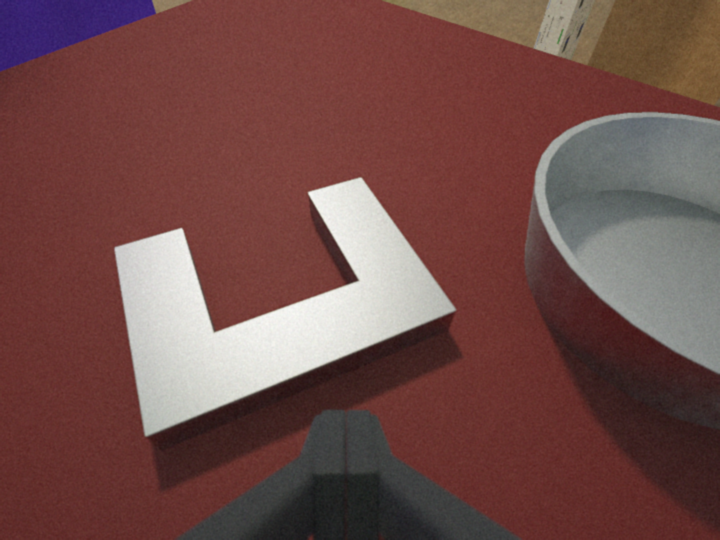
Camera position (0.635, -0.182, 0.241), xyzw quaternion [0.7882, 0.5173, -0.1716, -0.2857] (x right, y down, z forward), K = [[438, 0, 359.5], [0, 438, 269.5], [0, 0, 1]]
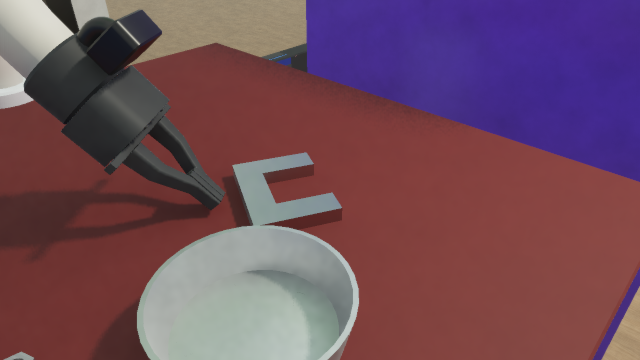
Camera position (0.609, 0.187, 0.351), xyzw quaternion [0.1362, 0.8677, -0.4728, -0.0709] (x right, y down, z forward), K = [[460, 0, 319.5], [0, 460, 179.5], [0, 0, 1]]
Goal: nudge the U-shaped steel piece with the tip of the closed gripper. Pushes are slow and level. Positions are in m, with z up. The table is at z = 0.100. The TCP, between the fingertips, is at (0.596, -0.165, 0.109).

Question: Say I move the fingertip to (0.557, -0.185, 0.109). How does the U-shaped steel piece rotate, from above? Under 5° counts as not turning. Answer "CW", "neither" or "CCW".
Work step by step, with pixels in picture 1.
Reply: The push goes from (346, 436) to (245, 352).
In picture 1, it goes mostly left.
The center of mass is at (285, 302). Projected to the push's height, it's at (285, 297).
The push's line passes below the center of mass.
Pushing left, below the center of mass, turns it clockwise.
Answer: CW

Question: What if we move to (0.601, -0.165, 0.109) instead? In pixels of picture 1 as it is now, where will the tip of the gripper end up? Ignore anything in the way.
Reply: (353, 454)
